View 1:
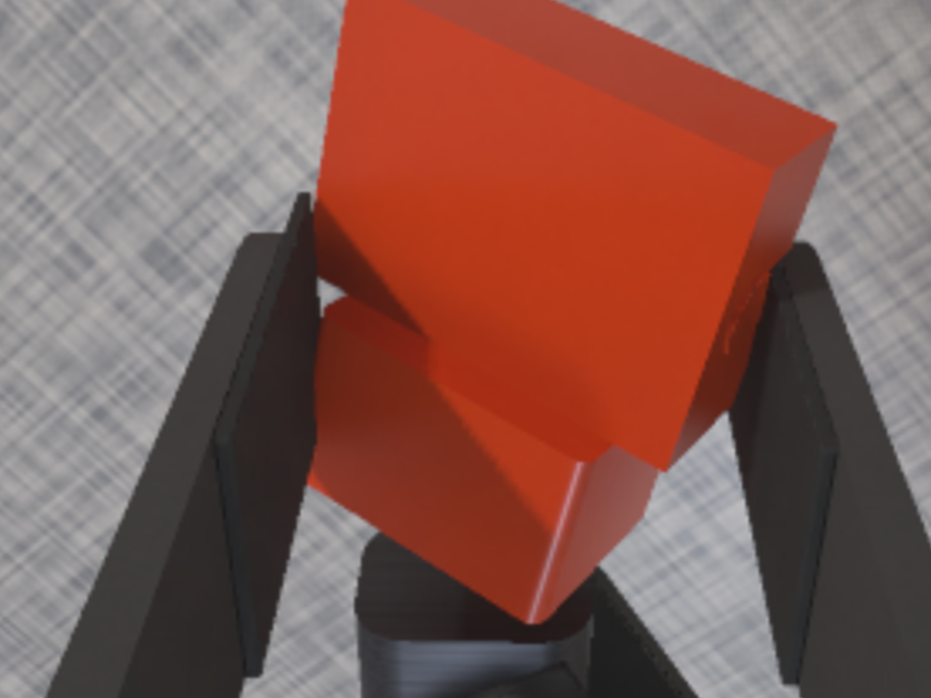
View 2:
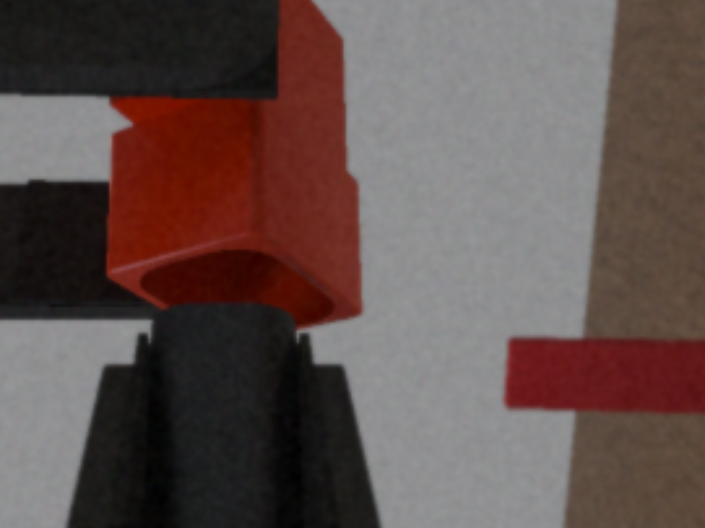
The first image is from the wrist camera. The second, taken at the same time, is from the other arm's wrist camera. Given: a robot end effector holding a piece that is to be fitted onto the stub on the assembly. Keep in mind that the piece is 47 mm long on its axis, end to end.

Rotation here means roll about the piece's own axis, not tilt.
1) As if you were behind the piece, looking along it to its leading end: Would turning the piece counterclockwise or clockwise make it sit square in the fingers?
Counterclockwise
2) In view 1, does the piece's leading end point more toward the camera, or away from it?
Away
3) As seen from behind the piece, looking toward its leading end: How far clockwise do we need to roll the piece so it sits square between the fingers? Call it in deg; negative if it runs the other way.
-32
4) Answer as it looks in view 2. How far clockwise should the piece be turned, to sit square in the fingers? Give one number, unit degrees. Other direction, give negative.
32
